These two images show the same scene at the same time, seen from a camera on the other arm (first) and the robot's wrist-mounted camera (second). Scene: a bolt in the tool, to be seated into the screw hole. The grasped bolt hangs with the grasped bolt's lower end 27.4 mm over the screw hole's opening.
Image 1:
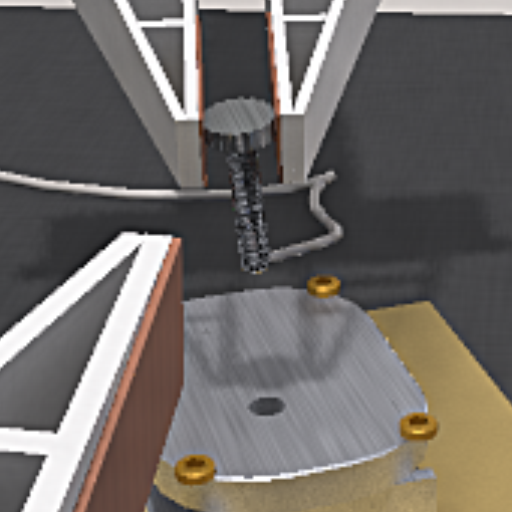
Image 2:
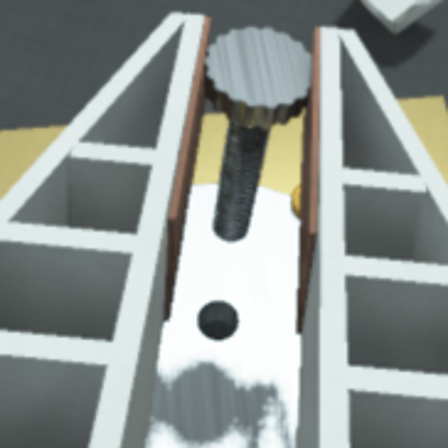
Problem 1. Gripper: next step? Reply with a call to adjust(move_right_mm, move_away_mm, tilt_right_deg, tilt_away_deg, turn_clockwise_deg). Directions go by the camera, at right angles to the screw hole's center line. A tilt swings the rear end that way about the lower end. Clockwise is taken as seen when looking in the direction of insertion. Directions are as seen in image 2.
adjust(-0.7, 0.0, -4, -8, 0)
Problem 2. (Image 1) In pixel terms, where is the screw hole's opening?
(267, 406)
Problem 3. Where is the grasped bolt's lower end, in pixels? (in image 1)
(256, 265)
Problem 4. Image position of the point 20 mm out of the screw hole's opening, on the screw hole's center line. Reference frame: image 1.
(262, 304)
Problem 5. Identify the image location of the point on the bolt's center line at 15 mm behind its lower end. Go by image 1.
(246, 189)
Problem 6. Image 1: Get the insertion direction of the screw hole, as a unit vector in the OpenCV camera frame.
[0.00, 0.92, 0.40]
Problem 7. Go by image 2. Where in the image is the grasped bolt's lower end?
(230, 228)
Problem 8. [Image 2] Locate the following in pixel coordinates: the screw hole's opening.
(218, 320)
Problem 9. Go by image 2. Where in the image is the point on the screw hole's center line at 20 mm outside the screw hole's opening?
(222, 255)
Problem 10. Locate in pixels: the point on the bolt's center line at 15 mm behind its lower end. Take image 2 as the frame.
(245, 149)
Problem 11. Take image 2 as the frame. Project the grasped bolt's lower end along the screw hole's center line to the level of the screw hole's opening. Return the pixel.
(222, 320)
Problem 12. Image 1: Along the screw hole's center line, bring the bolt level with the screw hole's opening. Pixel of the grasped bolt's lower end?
(263, 406)
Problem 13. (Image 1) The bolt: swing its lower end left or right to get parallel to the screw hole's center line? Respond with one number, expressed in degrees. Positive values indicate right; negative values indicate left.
-3
